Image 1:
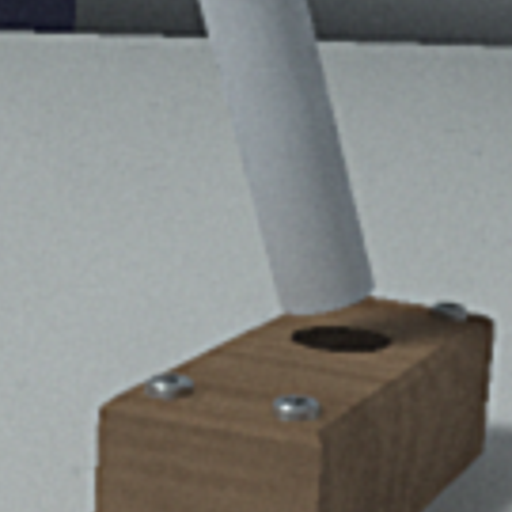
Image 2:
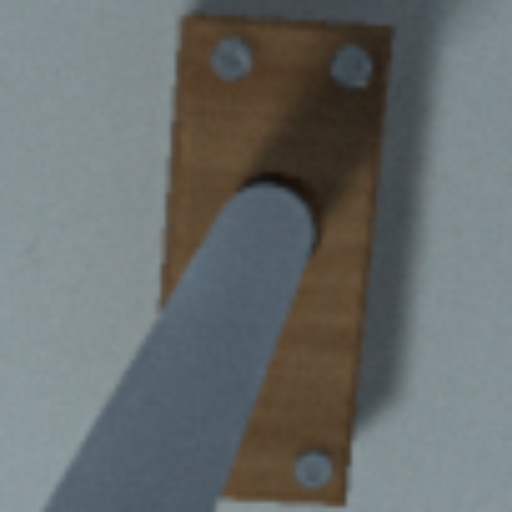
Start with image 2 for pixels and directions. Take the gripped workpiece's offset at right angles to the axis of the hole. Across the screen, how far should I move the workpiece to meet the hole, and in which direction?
2 mm to the right
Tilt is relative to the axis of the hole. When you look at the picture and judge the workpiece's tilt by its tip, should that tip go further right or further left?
The tip should go further left.
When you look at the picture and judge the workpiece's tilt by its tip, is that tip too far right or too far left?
The tip is too far right.
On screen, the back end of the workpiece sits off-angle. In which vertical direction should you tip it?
Up
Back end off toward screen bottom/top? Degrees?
Toward screen bottom, 10°
